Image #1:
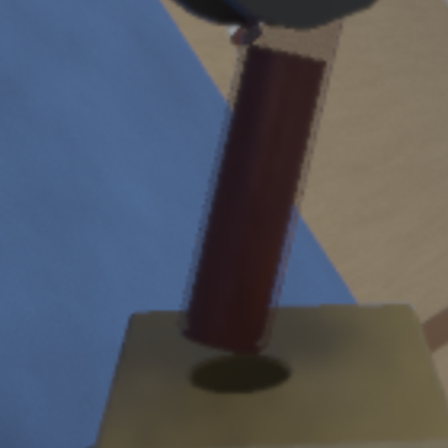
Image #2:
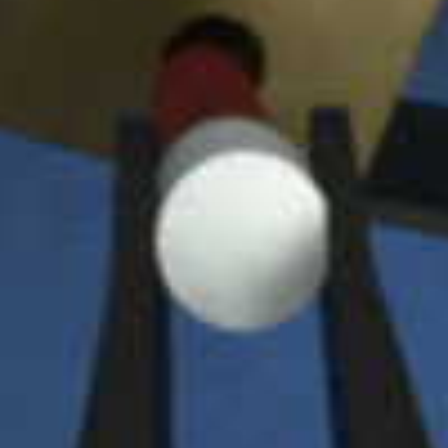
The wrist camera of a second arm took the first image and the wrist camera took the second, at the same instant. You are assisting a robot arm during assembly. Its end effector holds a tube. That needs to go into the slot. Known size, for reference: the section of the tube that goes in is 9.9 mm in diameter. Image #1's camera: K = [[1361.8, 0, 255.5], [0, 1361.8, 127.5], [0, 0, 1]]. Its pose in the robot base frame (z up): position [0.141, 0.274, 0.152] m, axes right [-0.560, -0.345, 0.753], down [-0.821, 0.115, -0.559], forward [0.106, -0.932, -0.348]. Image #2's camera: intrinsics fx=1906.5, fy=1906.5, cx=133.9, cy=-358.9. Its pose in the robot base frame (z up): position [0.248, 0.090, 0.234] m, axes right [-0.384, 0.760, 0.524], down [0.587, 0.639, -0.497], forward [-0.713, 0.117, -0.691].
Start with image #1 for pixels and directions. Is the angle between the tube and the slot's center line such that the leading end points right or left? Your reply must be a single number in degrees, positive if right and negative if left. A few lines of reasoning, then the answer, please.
Leading end at x=221, y=341
30 mm back along its center line: x=285, y=62
If it were straight, that would be at x=208, y=58
The difference has a component of 77.5 px right
At about 9.77 px/mm, that's 77.5 / 9.77 = 7.9 mm
Its back end leans asin(7.9 / 30) = 15° that way, so its leading end points left
=> -15
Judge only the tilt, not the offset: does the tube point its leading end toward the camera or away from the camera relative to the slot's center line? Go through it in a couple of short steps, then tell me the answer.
If it were straight, the tube would be seen about 70° from end-on
It's seen about 78° from end-on
Its back end leans 78 - 70 = 8° away from the camera, so its leading end points toward the camera
=> toward
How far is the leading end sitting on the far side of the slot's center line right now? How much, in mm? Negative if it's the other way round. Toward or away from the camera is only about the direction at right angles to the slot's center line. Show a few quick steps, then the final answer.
Image #1: leading end at x=221, y=341, slot at x=239, y=373
Image #2: leading end at x=201, y=94, slot at x=213, y=66
Let g be the gap along the axis, d the offset away from image #1's camera, and s the offset to the right in image #1
s ≈ -1.7 mm
In image #1 it looks 3.4 mm out along the axis: 0.93 g + 0.37 d = 3.4
In image #2 it looks -1.7 mm across the axis (right is positive): -0.86 d + 0.51 s = -1.7
Solving: g = 3.3 mm, d = 1.0 mm
=> 1.0
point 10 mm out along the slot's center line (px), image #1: x=235, y=281
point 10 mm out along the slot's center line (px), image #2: x=224, y=114
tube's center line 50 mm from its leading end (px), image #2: x=238, y=219
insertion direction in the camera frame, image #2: [-0.06, -0.24, 0.97]
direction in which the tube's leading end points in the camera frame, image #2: [-0.02, 0.06, 1.00]
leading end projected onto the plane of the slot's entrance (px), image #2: x=198, y=79
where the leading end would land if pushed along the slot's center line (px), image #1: x=222, y=370
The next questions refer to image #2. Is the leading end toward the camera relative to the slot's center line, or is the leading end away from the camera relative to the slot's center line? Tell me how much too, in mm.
away, 1.0 mm
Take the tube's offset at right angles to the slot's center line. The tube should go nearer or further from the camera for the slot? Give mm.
Nearer, 1.0 mm.
